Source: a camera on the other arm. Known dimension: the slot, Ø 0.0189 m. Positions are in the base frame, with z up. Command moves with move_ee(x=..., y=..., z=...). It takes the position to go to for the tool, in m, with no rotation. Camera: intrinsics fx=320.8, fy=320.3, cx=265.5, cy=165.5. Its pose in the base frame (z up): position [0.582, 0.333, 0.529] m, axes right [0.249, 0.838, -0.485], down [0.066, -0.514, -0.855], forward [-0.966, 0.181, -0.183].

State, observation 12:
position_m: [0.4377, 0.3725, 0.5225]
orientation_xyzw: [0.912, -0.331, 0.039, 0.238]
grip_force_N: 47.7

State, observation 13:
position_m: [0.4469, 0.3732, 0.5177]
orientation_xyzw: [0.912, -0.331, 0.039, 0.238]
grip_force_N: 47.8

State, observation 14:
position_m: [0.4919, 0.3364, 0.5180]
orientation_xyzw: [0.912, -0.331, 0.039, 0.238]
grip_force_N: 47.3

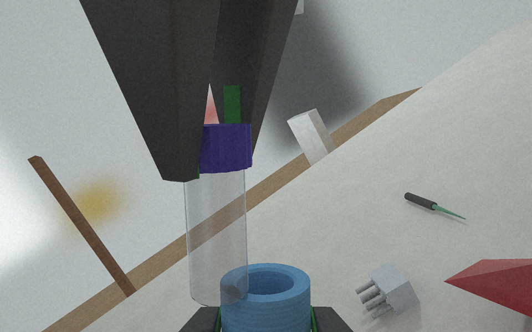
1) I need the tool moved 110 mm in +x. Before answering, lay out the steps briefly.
Now at [0.4919, 0.3364, 0.5180]
Move by [0.1100, 0.0000, 0.0000]
x: 0.4919 + 0.1100 = 0.6019
y: 0.3364 + 0.0000 = 0.3364
z: 0.5180 + 0.0000 = 0.5180
Answer: move_ee(x=0.6019, y=0.3364, z=0.5180)

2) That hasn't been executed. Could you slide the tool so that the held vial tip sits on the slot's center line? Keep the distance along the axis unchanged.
move_ee(x=0.4862, y=0.3499, z=0.5106)

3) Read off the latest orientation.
[0.912, -0.331, 0.039, 0.238]
